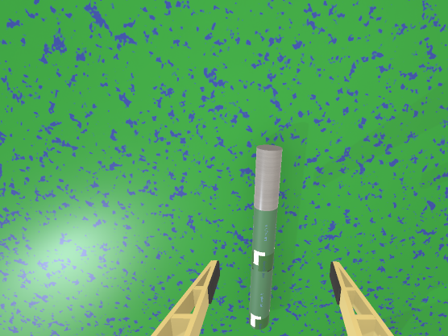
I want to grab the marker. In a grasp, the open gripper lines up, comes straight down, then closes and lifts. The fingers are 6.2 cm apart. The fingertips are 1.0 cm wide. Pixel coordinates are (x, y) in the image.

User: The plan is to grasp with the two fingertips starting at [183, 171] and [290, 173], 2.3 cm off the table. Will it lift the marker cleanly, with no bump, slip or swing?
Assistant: No.
